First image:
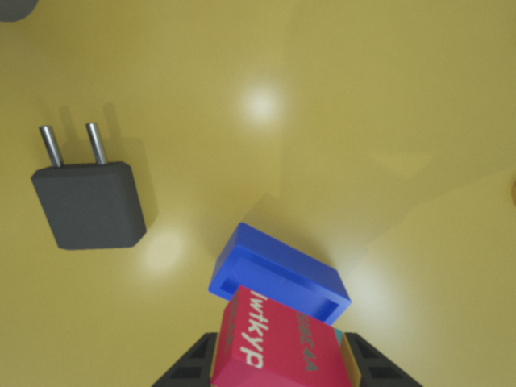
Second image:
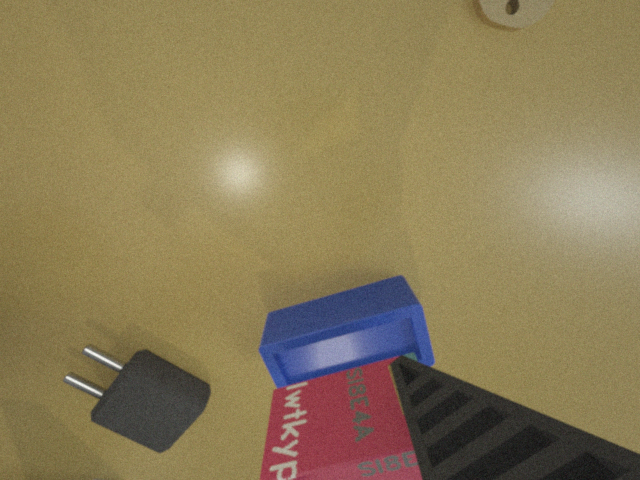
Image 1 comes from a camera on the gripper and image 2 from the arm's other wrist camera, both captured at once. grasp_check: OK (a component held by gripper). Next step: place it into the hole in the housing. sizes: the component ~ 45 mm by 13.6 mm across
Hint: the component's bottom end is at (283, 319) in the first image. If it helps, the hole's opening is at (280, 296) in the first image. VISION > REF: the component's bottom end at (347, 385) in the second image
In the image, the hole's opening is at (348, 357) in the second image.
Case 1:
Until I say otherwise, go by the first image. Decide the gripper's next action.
Shift the component 2.4 mm further from the camera. Then push it straight in.
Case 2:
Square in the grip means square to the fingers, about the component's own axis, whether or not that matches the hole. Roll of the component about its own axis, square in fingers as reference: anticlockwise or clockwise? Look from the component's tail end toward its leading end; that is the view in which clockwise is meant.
clockwise
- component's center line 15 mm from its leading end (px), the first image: (287, 357)
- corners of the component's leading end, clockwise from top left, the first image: (240, 285), (339, 330), (321, 349), (225, 308)
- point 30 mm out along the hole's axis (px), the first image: (286, 364)
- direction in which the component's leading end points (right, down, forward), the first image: [0.02, -0.34, 0.94]
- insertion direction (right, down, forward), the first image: [0.02, -0.34, 0.94]
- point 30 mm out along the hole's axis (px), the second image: (360, 439)
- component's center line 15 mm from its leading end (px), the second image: (354, 432)
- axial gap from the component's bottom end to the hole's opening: 14.3 mm
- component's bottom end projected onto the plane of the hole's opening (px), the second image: (343, 353)
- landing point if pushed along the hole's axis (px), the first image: (280, 292)
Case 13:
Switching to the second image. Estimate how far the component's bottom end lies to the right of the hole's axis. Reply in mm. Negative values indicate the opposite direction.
-1.4
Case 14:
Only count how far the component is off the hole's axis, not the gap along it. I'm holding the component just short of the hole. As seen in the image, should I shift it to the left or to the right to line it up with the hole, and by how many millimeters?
To the right, 1.4 mm
